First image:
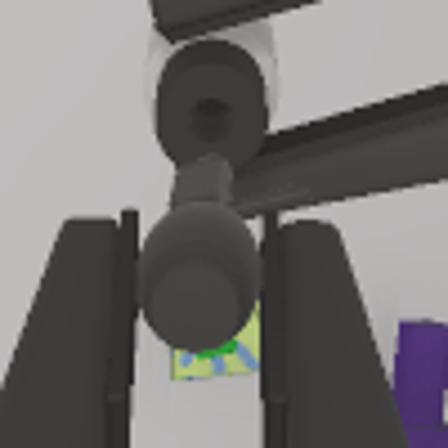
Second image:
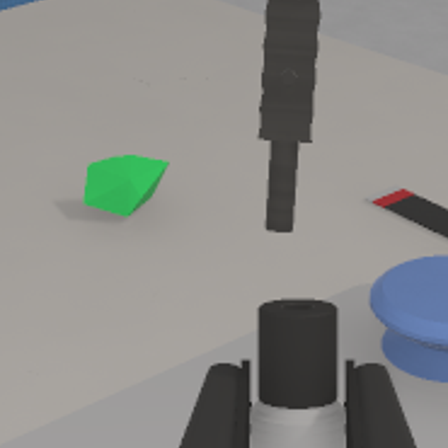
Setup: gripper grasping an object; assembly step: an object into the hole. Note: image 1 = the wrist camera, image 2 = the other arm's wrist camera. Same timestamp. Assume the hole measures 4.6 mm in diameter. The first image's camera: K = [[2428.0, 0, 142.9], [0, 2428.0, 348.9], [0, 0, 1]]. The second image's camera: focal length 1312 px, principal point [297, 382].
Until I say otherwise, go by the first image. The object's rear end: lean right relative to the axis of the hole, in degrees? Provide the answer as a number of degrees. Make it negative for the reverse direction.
-1.3
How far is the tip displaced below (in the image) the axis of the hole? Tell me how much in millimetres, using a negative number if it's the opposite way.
+2.8
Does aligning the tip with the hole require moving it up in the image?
Yes
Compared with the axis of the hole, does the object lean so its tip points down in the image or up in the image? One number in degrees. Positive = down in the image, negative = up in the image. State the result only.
+3.7
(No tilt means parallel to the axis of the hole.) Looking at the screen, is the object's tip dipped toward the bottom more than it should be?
Yes
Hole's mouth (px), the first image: [211, 121]
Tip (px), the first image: [211, 174]
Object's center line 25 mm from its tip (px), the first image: [205, 226]
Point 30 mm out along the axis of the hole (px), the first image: [211, 196]
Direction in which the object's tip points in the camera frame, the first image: [0.05, -0.25, 0.97]
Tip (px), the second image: [279, 230]
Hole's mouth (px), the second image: [297, 306]
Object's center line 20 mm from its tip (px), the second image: [288, 88]
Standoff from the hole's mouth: 11.1 mm
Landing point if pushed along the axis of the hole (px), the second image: [279, 305]
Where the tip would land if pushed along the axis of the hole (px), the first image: [211, 148]
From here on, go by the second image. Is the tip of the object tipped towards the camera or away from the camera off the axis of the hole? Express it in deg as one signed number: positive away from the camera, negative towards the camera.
-0.3
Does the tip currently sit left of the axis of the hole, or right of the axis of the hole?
Left
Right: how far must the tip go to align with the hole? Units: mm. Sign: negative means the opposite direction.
+2.7
